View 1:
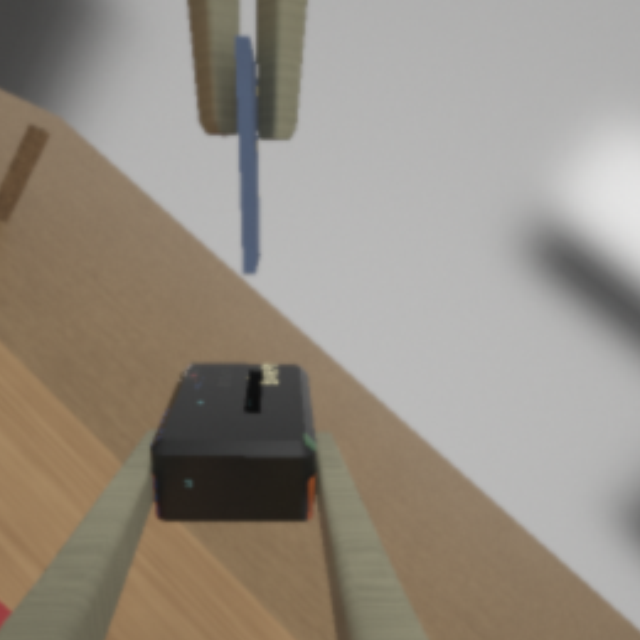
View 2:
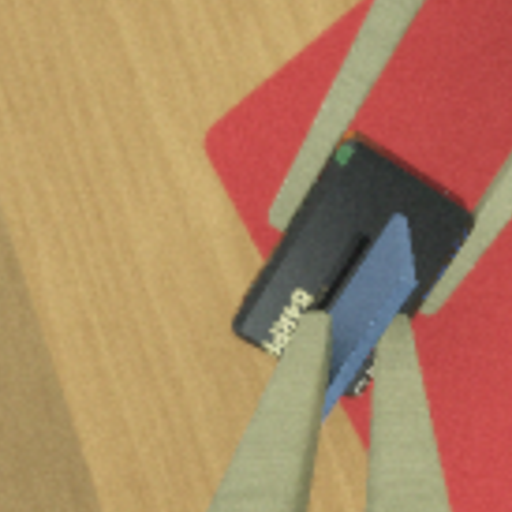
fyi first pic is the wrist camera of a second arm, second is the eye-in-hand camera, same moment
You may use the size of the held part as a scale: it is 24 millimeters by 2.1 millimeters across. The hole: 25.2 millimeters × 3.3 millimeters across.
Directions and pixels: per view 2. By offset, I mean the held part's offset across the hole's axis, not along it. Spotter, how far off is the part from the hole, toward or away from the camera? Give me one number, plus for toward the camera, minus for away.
+11.1 mm
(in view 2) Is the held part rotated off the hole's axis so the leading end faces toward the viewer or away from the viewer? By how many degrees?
2.8° toward
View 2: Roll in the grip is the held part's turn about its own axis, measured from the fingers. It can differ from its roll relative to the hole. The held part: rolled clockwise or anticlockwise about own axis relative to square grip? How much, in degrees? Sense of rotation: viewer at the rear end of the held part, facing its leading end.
32.0° clockwise
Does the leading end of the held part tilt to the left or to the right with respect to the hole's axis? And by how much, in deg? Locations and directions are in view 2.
0.0°
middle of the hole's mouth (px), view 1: [254, 389]
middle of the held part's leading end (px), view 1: [252, 264]
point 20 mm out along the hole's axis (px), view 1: [253, 296]
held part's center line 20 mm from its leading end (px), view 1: [249, 137]
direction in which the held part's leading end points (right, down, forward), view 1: [-0.02, 0.91, 0.40]
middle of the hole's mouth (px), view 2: [329, 287]
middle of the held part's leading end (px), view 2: [361, 275]
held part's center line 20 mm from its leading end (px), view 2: [360, 321]
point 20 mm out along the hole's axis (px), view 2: [325, 320]
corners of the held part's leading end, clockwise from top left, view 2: [395, 211], [407, 218], [328, 336], [317, 330]
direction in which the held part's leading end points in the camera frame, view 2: [-0.11, -0.38, 0.92]
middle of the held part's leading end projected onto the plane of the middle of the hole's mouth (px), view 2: [362, 234]
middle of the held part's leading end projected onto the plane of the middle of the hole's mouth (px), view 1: [253, 412]
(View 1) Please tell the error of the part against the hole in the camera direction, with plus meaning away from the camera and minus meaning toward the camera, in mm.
-12.3 mm
